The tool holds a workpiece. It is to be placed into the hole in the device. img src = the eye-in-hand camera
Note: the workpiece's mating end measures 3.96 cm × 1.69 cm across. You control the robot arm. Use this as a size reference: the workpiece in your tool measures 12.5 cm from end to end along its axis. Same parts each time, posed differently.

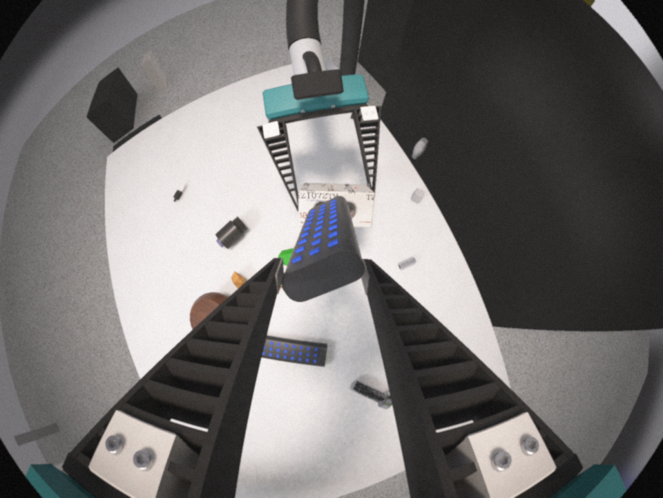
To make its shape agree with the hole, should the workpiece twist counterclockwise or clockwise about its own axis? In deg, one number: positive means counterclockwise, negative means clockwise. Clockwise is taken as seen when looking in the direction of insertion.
-27
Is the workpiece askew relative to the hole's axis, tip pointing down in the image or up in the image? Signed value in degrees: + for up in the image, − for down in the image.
-1
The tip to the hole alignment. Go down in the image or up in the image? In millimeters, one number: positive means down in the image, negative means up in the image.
3
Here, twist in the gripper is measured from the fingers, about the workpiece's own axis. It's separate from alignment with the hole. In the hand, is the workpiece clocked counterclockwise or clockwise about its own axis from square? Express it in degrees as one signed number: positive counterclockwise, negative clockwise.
27
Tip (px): [327, 210]
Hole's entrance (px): [335, 211]
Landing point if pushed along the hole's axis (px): [327, 207]
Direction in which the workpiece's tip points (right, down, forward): [0.01, -0.40, 0.92]

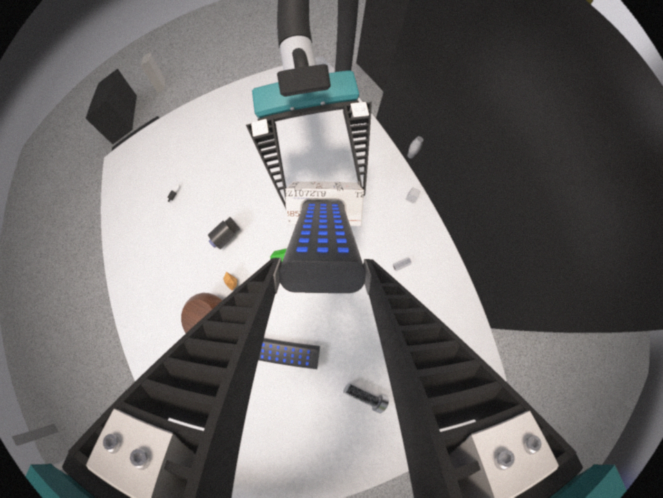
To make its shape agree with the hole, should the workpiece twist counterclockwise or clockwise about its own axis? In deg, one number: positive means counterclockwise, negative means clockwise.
0
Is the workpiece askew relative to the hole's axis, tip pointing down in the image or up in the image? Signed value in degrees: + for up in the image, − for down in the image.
0
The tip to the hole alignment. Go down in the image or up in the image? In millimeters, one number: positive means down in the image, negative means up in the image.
0
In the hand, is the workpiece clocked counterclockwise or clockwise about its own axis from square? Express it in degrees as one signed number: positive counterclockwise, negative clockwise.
0
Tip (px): [323, 210]
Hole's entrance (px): [323, 209]
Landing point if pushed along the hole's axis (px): [323, 209]
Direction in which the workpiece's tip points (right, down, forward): [-0.03, -0.40, 0.92]

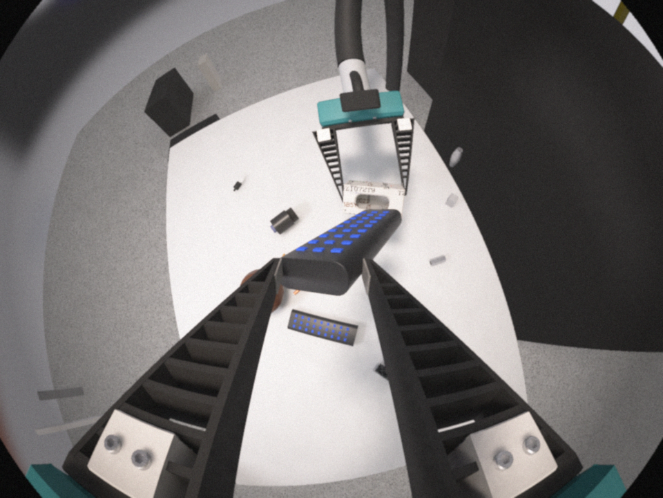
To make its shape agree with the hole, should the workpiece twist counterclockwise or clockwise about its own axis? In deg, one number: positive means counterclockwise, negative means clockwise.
-10
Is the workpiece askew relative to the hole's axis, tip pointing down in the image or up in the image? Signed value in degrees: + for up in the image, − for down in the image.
-1
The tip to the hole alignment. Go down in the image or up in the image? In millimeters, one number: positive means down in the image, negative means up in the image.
1
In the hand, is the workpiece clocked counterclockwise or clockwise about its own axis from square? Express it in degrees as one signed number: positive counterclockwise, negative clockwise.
9
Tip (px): [380, 218]
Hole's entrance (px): [372, 202]
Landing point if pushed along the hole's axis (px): [379, 202]
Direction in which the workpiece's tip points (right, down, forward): [0.44, -0.32, 0.84]

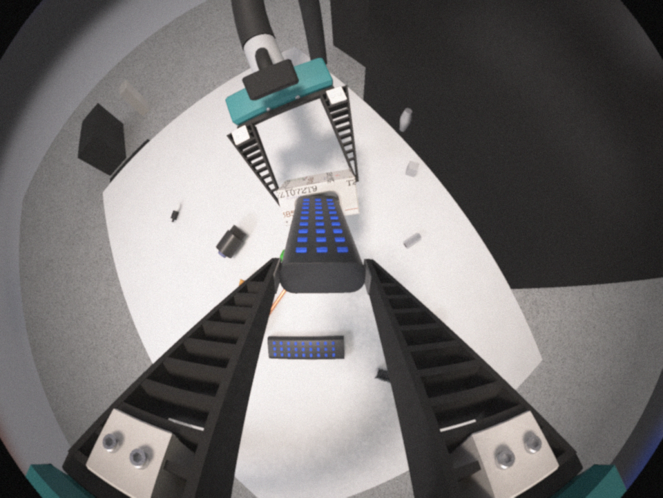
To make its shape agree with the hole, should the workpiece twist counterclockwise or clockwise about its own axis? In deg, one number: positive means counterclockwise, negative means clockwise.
11
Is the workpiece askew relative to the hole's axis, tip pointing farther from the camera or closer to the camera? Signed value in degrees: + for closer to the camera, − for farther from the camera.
-1
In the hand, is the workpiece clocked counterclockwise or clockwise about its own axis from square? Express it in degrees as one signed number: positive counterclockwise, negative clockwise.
0
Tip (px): [317, 204]
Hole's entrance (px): [317, 204]
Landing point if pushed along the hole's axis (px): [317, 204]
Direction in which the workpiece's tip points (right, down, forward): [-0.07, -0.44, 0.89]

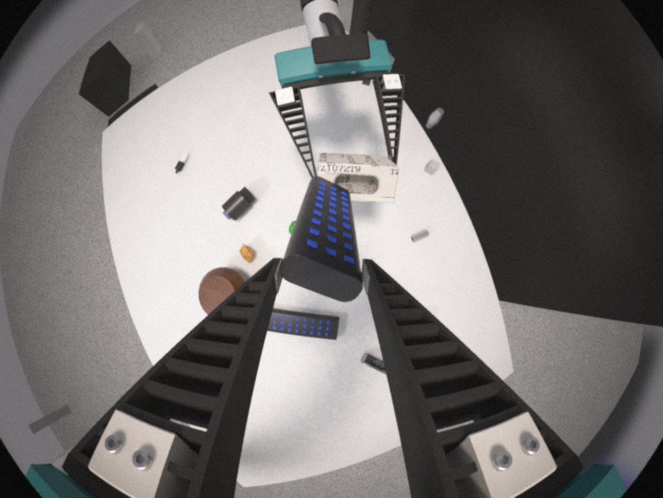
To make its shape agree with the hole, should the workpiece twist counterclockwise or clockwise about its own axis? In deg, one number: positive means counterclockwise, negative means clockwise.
25
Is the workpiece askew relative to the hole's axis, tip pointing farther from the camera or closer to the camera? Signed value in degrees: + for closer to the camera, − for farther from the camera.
-1
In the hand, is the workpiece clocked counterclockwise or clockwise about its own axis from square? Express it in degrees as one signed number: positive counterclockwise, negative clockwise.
-25
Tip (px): [329, 190]
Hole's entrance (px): [357, 185]
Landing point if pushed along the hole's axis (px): [329, 190]
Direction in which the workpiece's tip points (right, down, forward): [0.02, -0.54, 0.84]

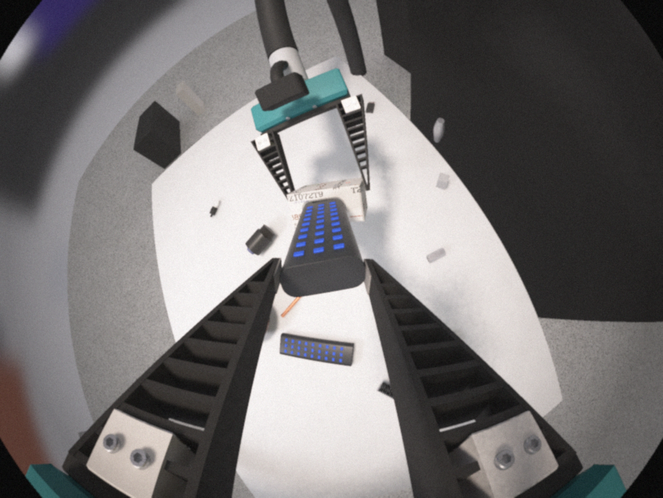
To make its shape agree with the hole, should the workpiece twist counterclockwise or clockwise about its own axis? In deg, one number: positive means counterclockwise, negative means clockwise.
-1
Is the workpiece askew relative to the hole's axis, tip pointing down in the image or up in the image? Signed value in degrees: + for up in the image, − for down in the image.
-1
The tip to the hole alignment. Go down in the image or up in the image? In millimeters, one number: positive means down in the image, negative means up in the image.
2
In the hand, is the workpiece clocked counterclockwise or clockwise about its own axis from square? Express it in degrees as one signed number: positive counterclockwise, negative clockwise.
12
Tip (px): [323, 210]
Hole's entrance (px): [323, 209]
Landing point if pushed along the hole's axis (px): [325, 207]
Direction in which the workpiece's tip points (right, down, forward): [-0.03, -0.40, 0.92]

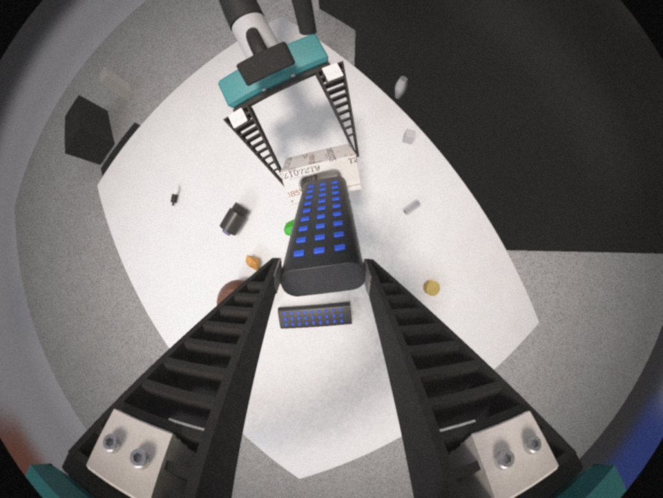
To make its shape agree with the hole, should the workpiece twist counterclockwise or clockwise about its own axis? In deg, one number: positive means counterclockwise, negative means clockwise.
3
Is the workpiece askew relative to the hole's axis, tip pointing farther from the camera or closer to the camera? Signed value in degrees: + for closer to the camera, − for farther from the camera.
-2
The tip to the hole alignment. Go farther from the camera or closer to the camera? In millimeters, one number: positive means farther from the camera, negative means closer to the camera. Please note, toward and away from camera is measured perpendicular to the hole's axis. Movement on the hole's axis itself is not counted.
0
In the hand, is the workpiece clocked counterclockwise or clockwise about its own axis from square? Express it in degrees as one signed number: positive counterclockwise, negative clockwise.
11
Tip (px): [324, 187]
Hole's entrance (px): [321, 182]
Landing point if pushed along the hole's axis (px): [324, 181]
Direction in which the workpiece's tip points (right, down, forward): [-0.01, -0.57, 0.82]

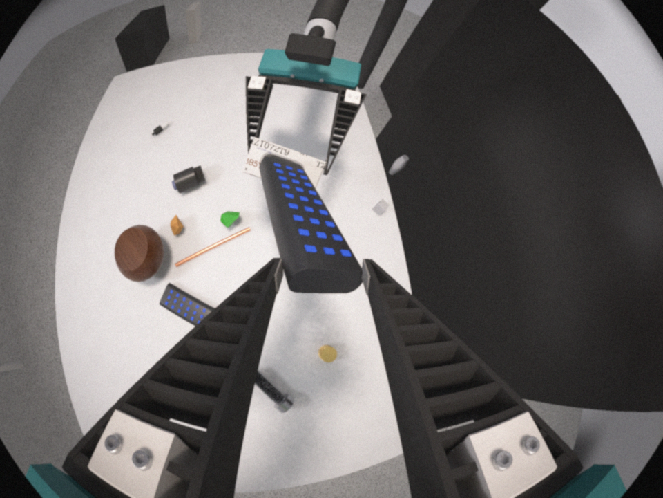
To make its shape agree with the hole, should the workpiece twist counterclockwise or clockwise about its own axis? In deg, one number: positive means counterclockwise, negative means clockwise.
0
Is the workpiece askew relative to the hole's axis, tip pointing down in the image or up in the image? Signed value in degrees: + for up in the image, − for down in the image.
23
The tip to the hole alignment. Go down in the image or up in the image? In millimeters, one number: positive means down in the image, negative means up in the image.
-1
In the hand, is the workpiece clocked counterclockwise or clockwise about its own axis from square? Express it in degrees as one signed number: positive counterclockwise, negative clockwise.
-25
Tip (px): [281, 169]
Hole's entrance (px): [281, 167]
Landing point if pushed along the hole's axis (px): [285, 168]
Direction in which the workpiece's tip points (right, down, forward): [-0.33, -0.67, 0.66]
